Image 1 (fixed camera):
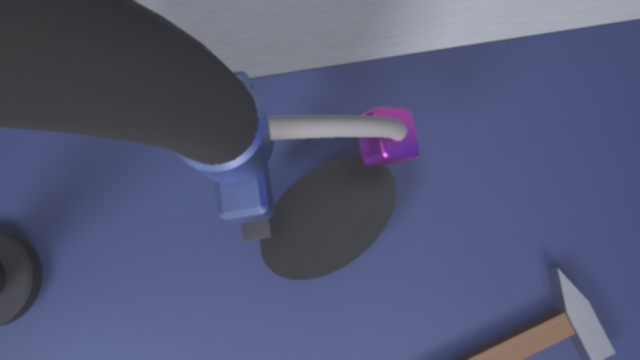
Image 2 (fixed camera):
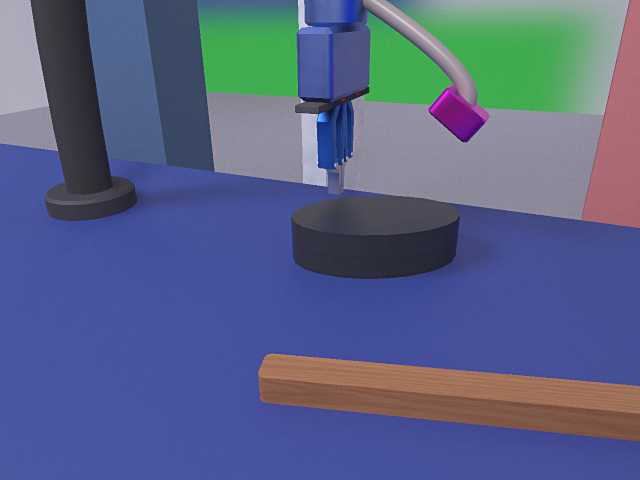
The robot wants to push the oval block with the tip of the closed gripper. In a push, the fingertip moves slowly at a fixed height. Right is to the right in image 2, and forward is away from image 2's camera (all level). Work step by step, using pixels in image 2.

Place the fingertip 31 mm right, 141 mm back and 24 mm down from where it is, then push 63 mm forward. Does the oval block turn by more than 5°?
Center of mass: (375, 234)
Path: (385, 290) to (376, 251)
The line of the push goes through the center of mass.
That leaves almost no lever to turn it.
Answer: No
